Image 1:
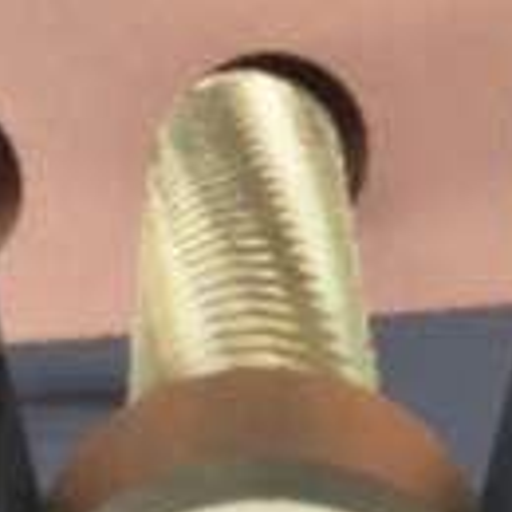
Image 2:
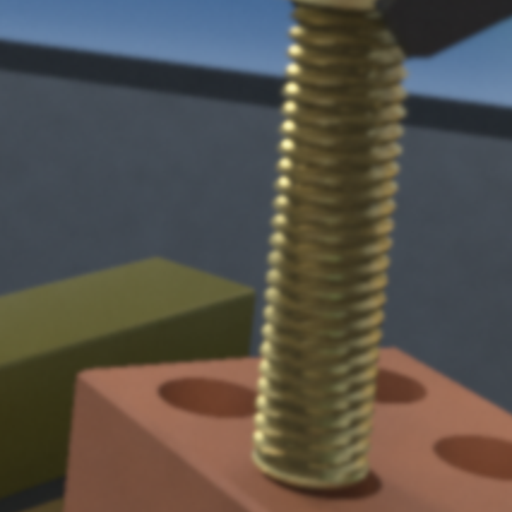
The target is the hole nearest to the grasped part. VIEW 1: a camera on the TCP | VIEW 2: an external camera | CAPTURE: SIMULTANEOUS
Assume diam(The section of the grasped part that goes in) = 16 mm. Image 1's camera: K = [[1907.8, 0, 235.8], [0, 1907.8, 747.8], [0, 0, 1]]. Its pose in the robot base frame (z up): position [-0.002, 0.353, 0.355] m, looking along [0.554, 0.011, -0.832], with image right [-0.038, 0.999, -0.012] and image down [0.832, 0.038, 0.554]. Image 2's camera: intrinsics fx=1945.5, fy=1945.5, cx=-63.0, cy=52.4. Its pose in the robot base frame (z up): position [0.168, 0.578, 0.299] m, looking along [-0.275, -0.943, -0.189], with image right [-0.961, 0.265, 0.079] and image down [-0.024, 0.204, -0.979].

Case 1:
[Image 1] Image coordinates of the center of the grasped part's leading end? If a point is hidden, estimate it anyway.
(245, 164)

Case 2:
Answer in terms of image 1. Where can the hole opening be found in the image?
(269, 154)

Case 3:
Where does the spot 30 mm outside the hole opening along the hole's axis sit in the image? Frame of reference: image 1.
(271, 282)

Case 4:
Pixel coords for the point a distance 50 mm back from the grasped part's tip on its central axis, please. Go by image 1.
(254, 444)

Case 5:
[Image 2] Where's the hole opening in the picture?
(320, 474)

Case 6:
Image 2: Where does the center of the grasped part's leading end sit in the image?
(309, 465)

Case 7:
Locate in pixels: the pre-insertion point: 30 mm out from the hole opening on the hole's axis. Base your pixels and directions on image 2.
(347, 261)

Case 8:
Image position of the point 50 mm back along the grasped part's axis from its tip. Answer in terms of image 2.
(342, 108)

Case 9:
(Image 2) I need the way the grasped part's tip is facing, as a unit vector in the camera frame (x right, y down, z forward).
[-0.05, 0.97, 0.22]

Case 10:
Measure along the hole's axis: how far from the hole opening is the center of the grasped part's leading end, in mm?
0 mm

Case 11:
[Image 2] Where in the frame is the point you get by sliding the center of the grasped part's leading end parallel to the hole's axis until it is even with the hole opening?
(308, 469)

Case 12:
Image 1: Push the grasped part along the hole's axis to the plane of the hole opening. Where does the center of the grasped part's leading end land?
(245, 162)

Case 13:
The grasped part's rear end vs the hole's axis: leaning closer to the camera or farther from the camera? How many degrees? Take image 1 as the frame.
Farther, 2 degrees

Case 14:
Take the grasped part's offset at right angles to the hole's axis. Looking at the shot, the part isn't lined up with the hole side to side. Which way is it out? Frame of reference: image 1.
Left

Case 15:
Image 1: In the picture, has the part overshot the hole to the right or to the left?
It has overshot to the left.

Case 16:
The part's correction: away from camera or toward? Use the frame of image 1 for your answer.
Toward the camera.

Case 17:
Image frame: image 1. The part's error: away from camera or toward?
Away from the camera.

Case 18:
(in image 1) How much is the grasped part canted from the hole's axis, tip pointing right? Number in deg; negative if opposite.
-1
